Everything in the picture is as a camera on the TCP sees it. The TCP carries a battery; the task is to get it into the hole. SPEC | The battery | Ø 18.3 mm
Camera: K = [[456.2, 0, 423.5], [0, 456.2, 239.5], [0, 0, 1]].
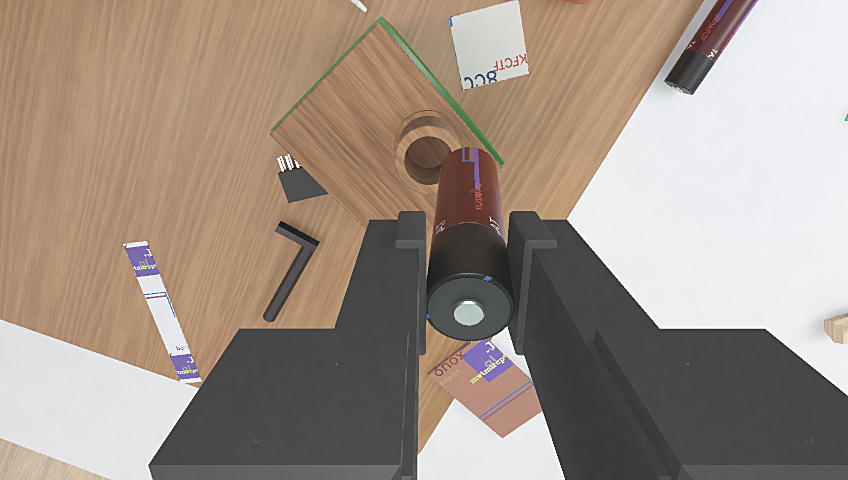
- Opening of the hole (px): (428, 161)
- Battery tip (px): (468, 173)
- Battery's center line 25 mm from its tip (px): (468, 212)
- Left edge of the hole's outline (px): (404, 161)
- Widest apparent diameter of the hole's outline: 49 px
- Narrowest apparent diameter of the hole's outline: 48 px
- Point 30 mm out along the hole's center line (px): (429, 181)
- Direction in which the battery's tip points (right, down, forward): [0.08, -0.55, 0.83]
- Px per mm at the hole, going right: 2.6
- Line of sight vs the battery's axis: 25°
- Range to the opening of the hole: 17.8 cm

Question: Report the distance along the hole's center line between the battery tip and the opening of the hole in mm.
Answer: Hard to tell when looking along the axis: about 28 to 47 mm. A side view would settle it.
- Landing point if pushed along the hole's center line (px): (461, 153)

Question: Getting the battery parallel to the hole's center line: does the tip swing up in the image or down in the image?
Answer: Down

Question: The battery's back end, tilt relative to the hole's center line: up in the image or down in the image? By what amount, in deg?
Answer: 11° down

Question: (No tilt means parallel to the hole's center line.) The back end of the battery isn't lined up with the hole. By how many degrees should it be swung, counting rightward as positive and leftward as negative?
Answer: +5°

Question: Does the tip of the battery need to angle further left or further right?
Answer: Further left

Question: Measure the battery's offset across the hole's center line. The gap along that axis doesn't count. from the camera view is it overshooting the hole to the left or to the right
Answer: to the right

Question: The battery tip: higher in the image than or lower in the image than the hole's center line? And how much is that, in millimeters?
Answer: 2.9 mm higher

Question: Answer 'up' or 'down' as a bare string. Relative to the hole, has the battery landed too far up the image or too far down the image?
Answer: up
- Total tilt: 12°
